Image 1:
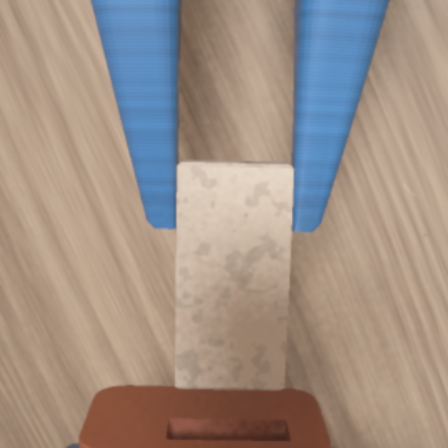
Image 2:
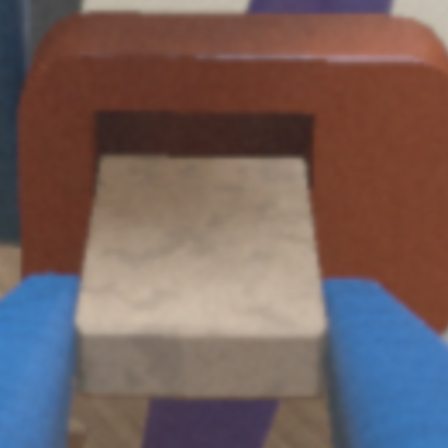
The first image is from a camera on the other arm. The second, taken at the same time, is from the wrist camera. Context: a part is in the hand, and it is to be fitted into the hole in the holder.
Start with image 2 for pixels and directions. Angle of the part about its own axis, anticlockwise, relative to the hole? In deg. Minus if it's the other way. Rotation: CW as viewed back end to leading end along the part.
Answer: 0.0
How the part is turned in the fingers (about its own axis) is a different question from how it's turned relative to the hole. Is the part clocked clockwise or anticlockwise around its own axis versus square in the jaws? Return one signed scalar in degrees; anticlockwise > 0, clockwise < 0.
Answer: 0.0
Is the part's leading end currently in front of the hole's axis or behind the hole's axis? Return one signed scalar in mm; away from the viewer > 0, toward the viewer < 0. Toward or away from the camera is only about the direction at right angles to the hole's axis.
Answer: 0.0
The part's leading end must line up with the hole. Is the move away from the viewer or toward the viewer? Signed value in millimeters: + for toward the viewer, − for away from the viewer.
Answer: 0.0
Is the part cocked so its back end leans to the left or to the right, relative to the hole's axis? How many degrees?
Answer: 0.0 degrees
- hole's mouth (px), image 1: (228, 429)
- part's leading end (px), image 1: (229, 384)
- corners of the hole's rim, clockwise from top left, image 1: (168, 418), (286, 420), (290, 441), (166, 439)
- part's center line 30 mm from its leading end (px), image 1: (233, 215)
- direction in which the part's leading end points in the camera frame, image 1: [-0.02, 0.97, 0.25]
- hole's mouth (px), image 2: (202, 156)
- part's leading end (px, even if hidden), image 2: (202, 187)
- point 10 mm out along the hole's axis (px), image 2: (202, 191)
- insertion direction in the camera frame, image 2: [-0.02, -0.21, 0.98]
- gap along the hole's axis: 8.8 mm
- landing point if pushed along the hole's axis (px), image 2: (202, 156)
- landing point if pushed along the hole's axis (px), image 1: (228, 429)
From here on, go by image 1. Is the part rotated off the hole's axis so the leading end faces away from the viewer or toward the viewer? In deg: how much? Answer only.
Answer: 0.0 degrees
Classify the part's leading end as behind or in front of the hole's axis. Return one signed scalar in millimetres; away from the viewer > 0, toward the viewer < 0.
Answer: 0.0
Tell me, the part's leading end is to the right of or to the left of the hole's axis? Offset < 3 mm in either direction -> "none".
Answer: none
